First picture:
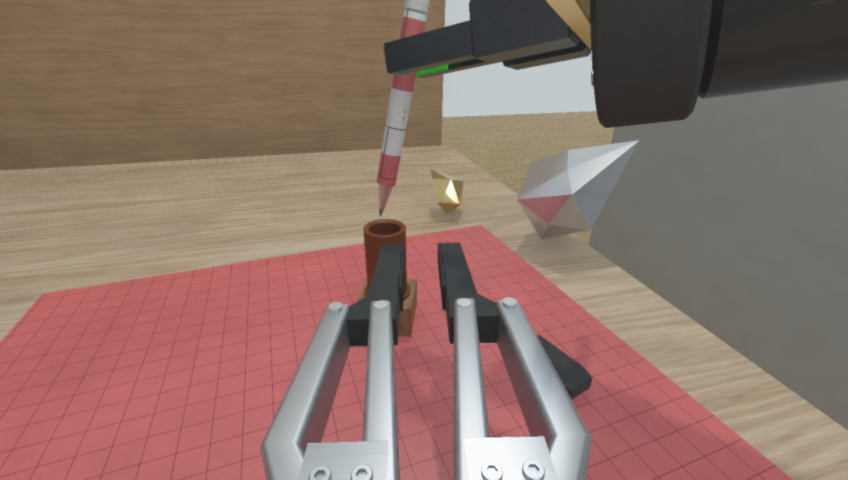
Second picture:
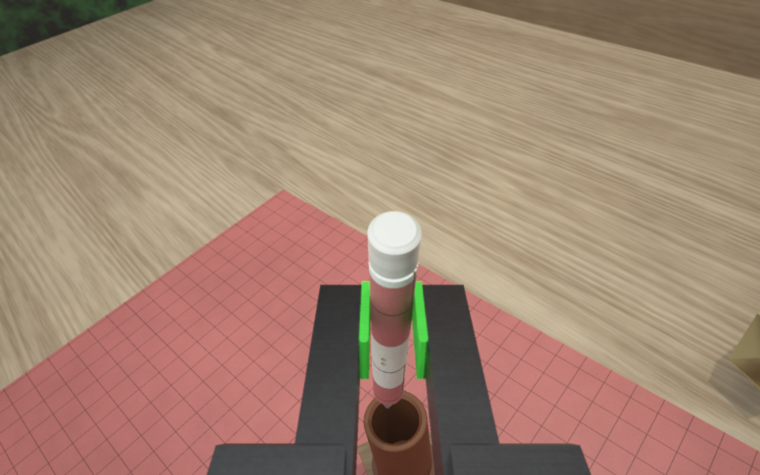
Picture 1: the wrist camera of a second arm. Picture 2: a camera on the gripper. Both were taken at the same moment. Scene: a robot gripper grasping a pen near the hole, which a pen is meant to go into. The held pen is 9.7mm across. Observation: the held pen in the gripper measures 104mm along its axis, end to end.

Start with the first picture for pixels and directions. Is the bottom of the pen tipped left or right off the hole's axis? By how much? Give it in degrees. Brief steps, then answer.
Bottom at (380, 215)
50 mm back along its center line: (397, 118)
If it were straight, that would be at (375, 116)
The difference has a component of 21.6 px right
At about 2.14 px/mm, that's 21.6 / 2.14 = 10.1 mm
Its upper end leans asin(10.1 / 50) = 12° that way, so its bottom points left
So: Left, 12 degrees

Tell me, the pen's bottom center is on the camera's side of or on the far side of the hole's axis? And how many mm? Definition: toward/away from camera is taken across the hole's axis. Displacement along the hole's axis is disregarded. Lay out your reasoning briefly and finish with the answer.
The first picture: bottom at (380, 215), hole at (384, 227)
The second picture: bottom at (387, 407), hole at (395, 418)
Let g be the gap along the axis, d the offset away from the first picture's camera, and s the offset to the right in the first picture
s ≈ -2.0 mm
In the first picture it looks 5.9 mm out along the axis: 0.91 g + 0.41 d = 5.9
In the second picture it looks -1.7 mm across the axis (right is positive): 0.91 d + 0.41 s = -1.7
Solving: g = 6.9 mm, d = -1.0 mm
So: Camera's side, 1.0 mm
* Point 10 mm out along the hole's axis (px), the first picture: (383, 209)
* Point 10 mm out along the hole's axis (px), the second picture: (392, 405)
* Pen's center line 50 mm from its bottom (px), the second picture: (389, 349)
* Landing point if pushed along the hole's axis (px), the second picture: (389, 416)
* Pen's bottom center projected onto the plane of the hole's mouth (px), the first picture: (380, 228)
